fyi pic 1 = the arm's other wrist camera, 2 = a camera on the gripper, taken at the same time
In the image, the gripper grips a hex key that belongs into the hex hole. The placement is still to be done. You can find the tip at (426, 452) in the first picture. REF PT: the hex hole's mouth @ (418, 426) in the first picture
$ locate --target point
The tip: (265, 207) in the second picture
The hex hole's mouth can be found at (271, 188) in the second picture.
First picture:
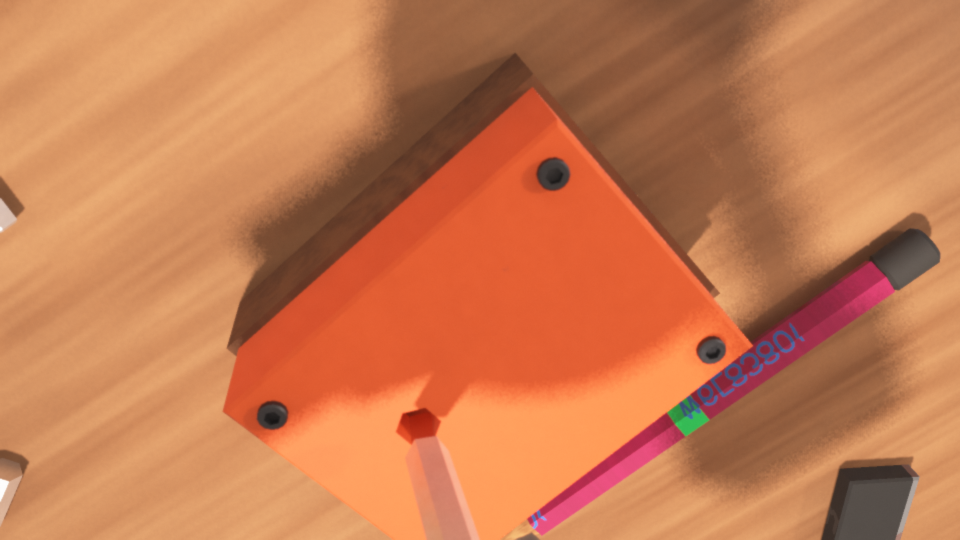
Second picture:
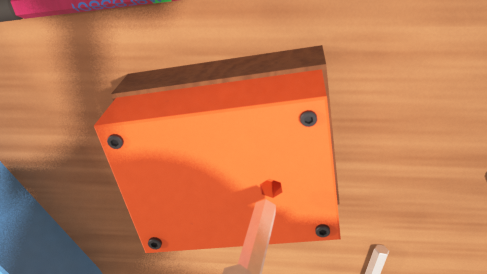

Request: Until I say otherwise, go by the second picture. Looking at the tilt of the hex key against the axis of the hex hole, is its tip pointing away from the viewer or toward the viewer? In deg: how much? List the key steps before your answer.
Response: If it were straight, the hex key would be seen about 40° from end-on
It's seen about 42° from end-on
Its rear end leans 42 - 40 = 2° away from the viewer, so its tip points toward the viewer
Answer: toward, 2 deg
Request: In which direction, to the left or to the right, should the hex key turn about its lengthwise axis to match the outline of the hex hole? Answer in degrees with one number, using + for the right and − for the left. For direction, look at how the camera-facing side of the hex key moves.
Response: -10
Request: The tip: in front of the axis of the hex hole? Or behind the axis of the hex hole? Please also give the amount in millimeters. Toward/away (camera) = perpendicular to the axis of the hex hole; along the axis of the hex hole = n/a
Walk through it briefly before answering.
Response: The second picture: tip at (265, 207), hex hole at (271, 188)
The first picture: tip at (426, 452), hex hole at (418, 426)
Let g be the gap along the axis, d the offset away from the second picture's camera, and s the offset to the right in the second picture
s ≈ -1.2 mm
In the second picture it looks 5.6 mm out along the axis: 0.61 g + 0.79 d + 0.01 s = 5.6
In the first picture it looks 4.1 mm out along the axis: 0.59 g - 0.73 d + 0.36 s = 4.1
Solving: g = 8.4 mm, d = 0.6 mm
Answer: behind, 0.6 mm
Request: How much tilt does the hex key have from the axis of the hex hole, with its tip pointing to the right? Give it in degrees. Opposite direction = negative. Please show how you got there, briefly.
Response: Tip at (265, 207)
20 mm back along its center line: (252, 258)
If it were straight, that would be at (262, 258)
The difference has a component of 9.9 px to the left
At about 3.95 px/mm, that's 9.9 / 3.95 = 2.5 mm
Its rear end leans asin(2.5 / 20) = 7° that way, so its tip points to the right
Answer: +7
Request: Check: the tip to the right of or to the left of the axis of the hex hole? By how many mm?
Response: left, 1.2 mm
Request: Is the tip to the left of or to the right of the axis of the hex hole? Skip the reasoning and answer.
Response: left
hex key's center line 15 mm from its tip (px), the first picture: (444, 512)
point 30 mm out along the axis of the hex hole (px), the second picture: (266, 262)
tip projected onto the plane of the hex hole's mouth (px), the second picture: (267, 189)
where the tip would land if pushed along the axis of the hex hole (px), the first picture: (422, 420)
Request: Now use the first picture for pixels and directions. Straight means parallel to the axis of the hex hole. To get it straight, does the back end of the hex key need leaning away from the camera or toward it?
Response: Away from the camera
